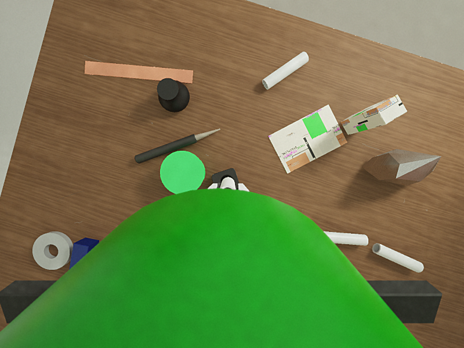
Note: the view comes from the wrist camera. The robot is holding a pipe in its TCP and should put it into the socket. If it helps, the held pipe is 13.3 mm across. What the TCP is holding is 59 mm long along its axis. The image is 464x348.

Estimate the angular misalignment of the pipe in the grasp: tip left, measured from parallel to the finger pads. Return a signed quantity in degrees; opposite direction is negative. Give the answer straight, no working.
1

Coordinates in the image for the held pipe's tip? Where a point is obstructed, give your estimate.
(228, 183)

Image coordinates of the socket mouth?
(226, 181)

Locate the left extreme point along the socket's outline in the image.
(220, 181)

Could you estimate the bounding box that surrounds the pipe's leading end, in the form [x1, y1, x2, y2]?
[221, 177, 234, 190]

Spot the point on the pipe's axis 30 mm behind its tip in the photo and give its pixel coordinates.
(227, 188)

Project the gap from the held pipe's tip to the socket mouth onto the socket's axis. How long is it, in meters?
Unclear from nearly end-on: roughly 0.007 to 0.032 m. A look from the side would help.

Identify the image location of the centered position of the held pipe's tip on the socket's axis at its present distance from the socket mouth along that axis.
(225, 183)

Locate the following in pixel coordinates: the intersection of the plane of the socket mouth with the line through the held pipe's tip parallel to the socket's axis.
(228, 181)
